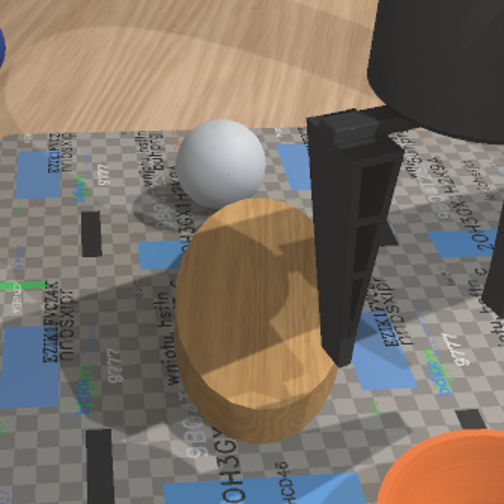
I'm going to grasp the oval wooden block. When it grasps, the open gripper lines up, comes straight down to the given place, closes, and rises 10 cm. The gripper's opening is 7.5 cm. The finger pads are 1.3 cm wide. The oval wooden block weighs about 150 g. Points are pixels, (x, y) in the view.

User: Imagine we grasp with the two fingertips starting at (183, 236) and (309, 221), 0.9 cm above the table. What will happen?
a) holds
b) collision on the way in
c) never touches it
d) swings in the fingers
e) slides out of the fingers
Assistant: e
